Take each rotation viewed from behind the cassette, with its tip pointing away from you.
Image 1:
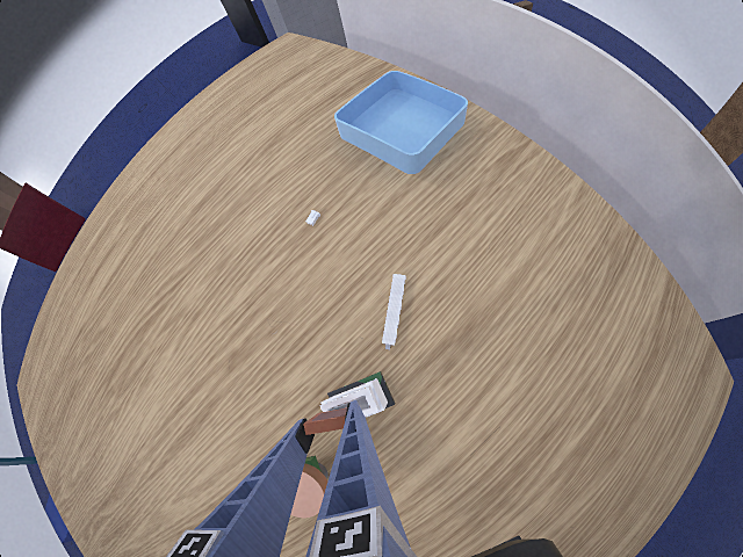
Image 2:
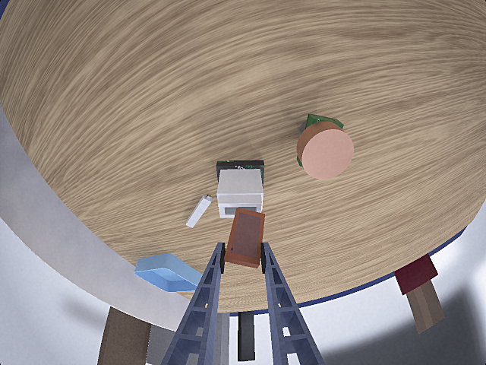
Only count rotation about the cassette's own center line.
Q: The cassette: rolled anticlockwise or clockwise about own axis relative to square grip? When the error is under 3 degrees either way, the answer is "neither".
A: Clockwise

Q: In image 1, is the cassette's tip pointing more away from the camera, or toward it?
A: Away
